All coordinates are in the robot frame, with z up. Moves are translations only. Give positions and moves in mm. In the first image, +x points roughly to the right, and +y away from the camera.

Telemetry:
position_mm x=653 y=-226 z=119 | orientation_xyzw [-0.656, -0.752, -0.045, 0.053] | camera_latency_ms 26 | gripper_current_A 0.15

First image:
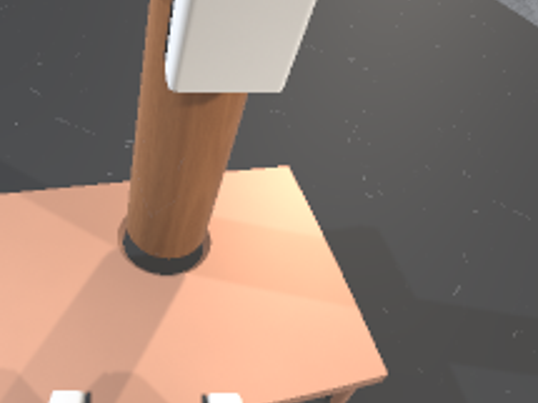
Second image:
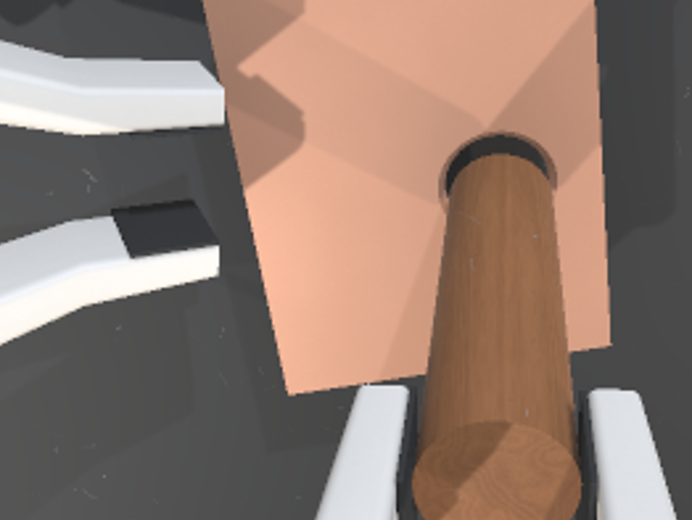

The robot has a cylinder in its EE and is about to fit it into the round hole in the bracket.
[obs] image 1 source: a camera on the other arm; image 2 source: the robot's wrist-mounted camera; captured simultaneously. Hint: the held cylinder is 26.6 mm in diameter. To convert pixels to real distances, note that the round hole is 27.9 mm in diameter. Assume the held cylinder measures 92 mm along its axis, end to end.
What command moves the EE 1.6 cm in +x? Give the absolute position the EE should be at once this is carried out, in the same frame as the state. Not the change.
x=669 y=-226 z=119

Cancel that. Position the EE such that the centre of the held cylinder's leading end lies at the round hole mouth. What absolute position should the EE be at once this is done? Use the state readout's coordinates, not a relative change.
x=653 y=-226 z=111

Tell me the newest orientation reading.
[-0.656, -0.752, -0.045, 0.053]
